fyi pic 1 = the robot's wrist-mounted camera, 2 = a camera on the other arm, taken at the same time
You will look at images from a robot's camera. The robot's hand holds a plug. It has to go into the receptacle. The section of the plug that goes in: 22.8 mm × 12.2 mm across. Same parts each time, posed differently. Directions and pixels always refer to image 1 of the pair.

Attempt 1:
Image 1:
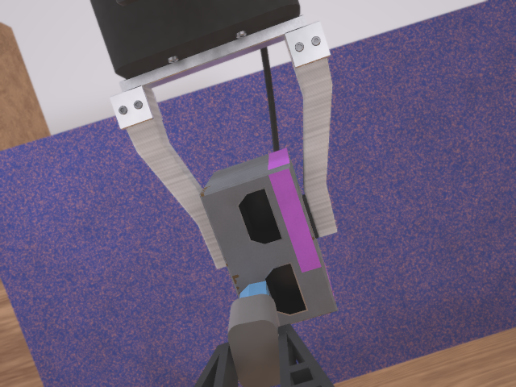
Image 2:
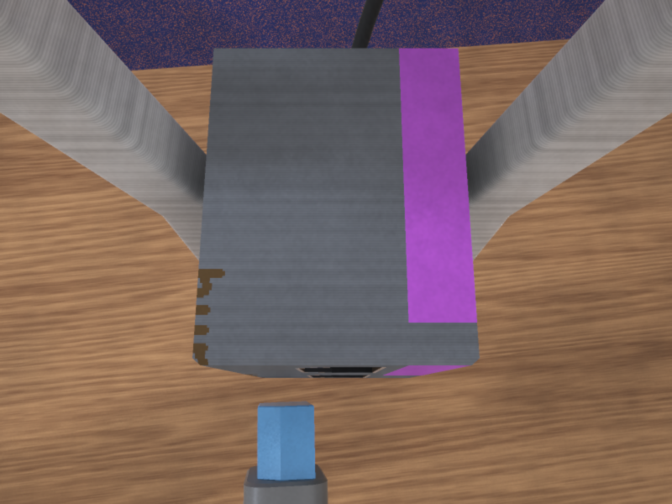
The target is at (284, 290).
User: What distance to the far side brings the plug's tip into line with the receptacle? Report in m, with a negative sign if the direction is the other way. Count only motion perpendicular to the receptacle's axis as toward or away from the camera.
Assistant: -0.0047
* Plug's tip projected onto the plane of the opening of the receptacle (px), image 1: (258, 300)

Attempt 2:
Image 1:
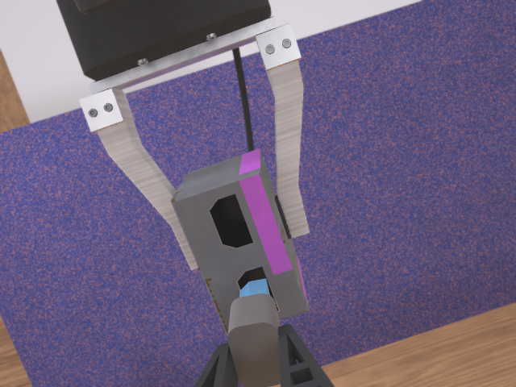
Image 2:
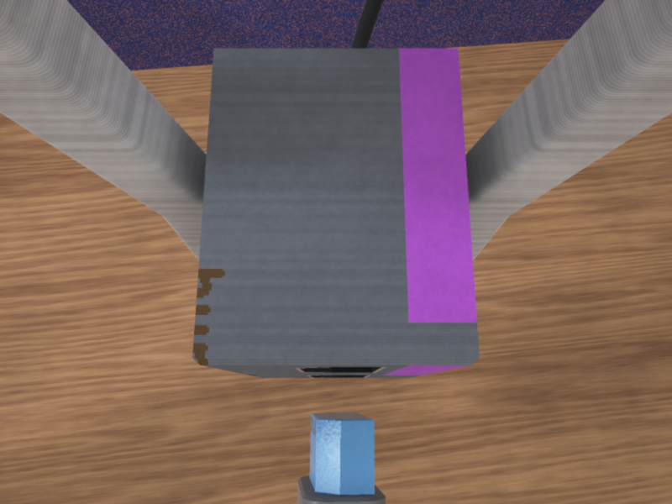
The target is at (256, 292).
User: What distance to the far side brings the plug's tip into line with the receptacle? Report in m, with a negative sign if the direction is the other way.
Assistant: -0.0001
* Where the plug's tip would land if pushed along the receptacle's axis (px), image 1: (257, 293)
